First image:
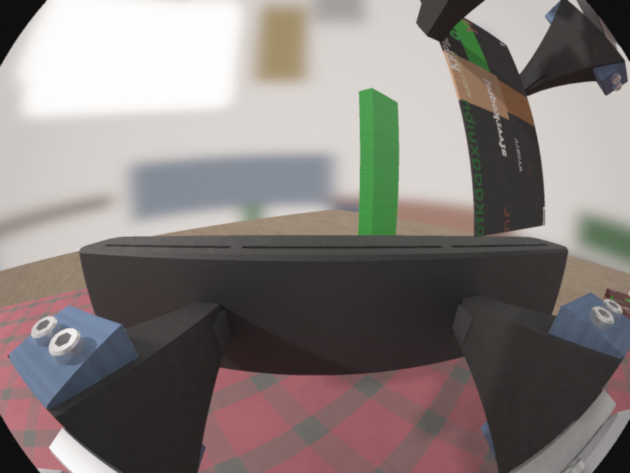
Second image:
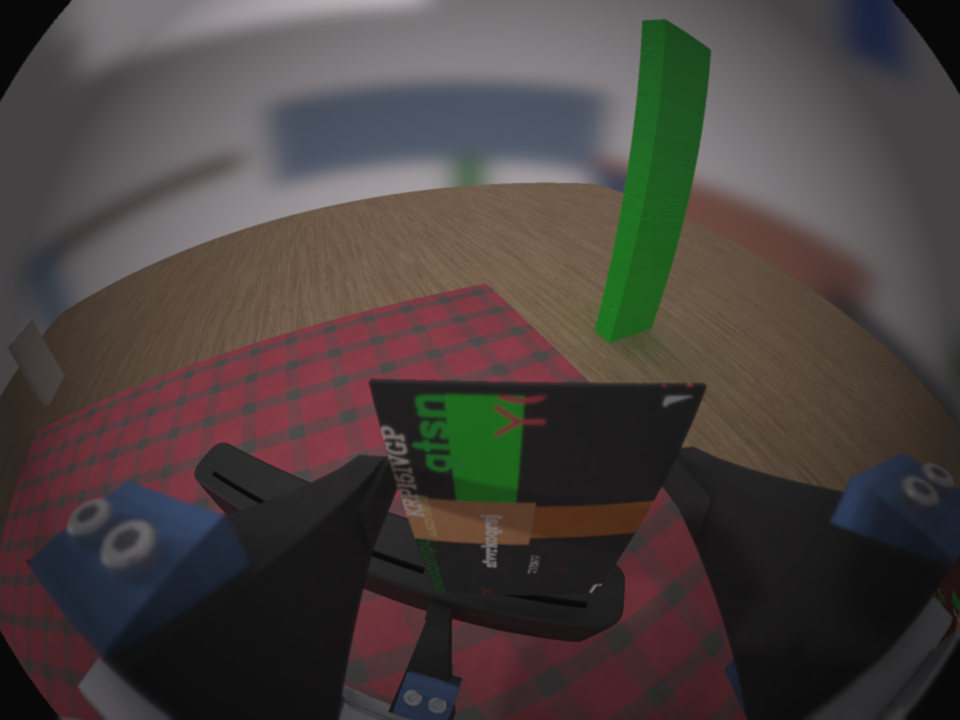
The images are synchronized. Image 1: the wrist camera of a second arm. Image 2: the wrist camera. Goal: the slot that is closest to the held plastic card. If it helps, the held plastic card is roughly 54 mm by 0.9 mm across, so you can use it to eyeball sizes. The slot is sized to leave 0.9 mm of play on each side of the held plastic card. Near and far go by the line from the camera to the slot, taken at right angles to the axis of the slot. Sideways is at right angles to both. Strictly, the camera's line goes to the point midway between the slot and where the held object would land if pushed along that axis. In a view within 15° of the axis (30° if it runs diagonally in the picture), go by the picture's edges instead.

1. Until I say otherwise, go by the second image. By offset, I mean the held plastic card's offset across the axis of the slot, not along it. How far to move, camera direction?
1.3 mm away from the camera.

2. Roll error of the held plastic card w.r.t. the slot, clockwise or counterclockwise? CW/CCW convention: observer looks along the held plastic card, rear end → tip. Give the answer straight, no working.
counterclockwise

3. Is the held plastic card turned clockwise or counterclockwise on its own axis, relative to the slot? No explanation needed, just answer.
counterclockwise

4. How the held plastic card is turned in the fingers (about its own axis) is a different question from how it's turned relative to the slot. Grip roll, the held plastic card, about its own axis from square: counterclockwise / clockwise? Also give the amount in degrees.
clockwise, 2.6°

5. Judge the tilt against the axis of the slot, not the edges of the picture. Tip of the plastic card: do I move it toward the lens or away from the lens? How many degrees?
Away from the lens, 2.7°

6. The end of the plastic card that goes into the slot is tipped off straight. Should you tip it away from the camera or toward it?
away

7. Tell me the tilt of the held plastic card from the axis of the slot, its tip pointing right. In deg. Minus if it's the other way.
5.1
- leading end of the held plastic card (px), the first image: (518,229)
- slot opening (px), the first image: (510,245)
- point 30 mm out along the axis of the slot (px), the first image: (514,159)
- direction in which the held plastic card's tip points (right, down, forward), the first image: [0.08, 0.99, 0.13]
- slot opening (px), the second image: (510,592)
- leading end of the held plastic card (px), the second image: (516,594)
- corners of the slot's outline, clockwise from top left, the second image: (434,570), (587,601), (587,608), (432,576)
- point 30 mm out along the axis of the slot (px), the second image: (522,565)
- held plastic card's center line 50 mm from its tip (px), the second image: (529,518)
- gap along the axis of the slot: 5.9 mm
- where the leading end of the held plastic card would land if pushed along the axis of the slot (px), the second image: (514,598)
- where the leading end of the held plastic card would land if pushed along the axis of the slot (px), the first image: (516,246)

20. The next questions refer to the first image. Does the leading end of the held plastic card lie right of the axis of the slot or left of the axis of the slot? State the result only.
right

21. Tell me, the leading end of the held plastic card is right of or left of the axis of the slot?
right
